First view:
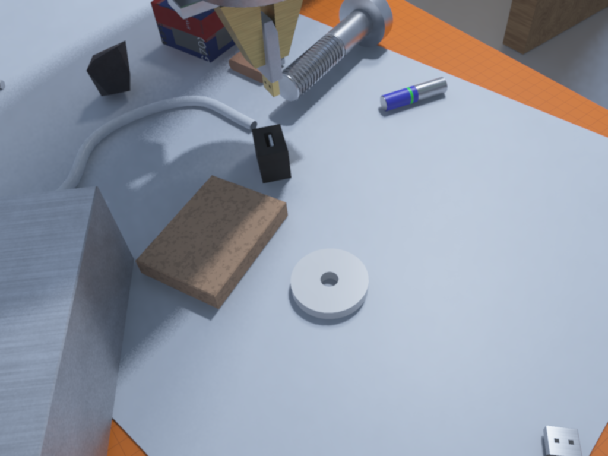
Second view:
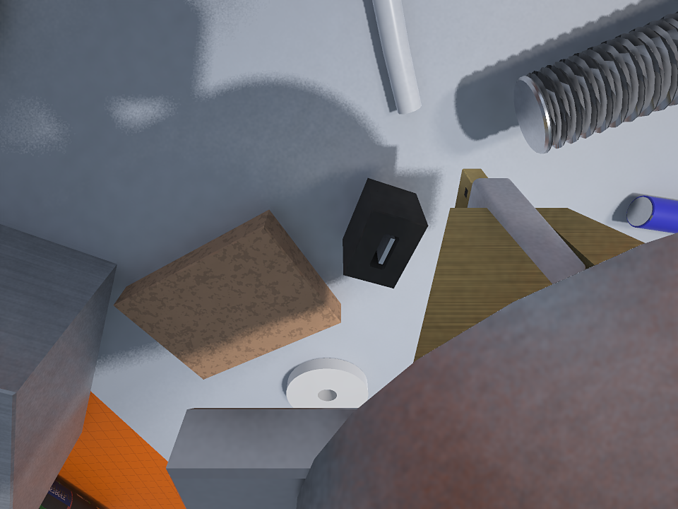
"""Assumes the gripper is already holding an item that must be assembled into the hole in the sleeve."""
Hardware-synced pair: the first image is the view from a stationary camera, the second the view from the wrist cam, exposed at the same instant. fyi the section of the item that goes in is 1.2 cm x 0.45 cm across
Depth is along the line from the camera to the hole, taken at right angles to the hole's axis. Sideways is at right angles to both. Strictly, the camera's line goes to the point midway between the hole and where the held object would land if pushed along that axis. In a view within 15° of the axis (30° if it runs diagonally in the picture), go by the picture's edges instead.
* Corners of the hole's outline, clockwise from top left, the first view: (263, 133), (271, 131), (275, 145), (267, 147)
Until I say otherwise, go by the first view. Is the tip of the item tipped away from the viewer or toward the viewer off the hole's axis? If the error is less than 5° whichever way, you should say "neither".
neither
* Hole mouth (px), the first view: (269, 139)
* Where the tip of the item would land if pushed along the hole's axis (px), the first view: (273, 106)
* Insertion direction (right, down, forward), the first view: [0.06, 0.64, 0.77]
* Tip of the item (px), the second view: (466, 192)
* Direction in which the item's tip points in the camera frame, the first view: [0.06, 0.64, 0.77]
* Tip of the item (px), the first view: (271, 91)
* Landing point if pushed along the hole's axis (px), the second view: (455, 173)
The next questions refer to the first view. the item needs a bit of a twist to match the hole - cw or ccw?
cw
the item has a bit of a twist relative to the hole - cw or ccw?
ccw
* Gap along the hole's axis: 11 mm
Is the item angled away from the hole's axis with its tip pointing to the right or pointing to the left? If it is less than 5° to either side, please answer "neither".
neither
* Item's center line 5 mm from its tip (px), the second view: (472, 201)
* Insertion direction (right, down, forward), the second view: [0.00, -0.57, 0.82]
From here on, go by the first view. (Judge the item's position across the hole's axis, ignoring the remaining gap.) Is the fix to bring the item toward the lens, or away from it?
Toward the lens, 30 mm.
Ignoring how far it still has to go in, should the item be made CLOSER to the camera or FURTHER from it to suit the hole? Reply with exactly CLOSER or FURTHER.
CLOSER
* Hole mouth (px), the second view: (384, 252)
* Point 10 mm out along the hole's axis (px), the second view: (387, 272)
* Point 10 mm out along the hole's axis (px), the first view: (267, 125)
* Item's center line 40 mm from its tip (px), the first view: (264, 28)
